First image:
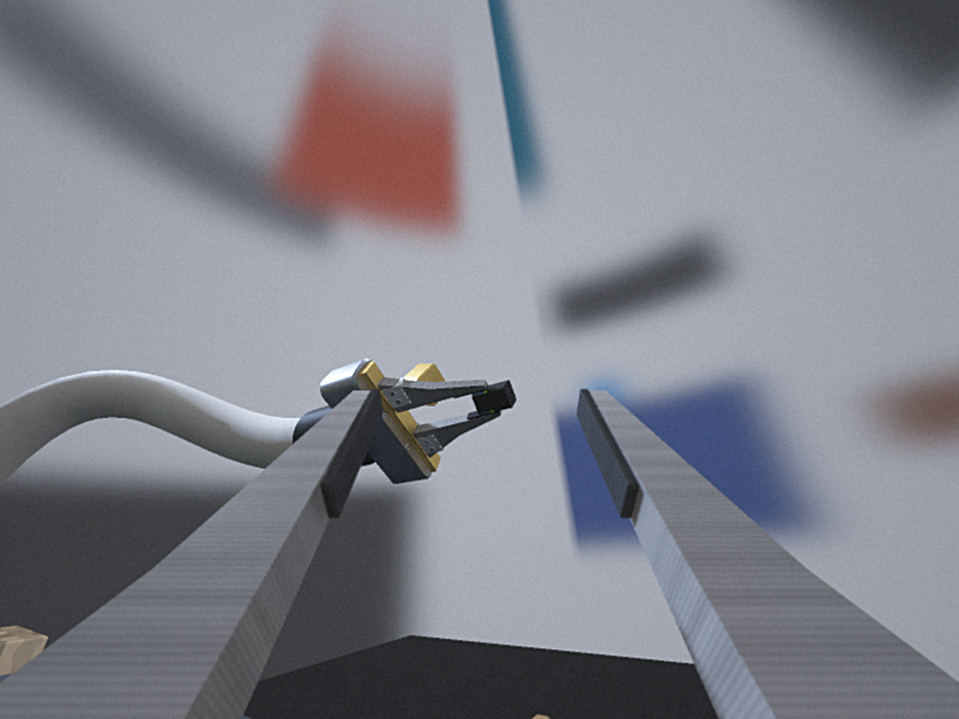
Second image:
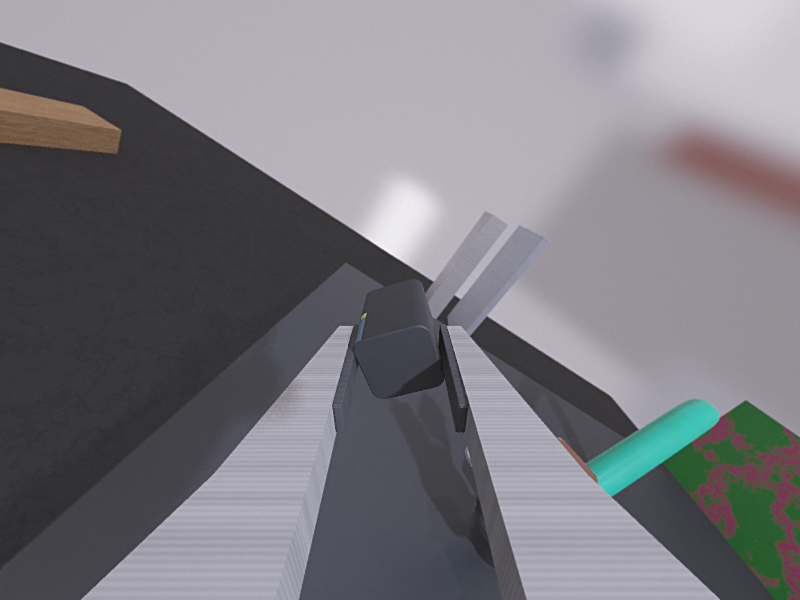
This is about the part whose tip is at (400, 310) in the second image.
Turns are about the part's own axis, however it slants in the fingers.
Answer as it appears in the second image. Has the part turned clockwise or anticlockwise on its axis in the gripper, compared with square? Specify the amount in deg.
17° anticlockwise
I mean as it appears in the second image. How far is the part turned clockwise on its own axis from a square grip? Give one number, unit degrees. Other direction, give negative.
-17
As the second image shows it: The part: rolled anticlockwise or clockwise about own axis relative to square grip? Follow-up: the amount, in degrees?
17° anticlockwise
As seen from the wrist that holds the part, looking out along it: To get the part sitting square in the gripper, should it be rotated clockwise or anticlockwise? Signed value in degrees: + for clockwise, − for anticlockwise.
17
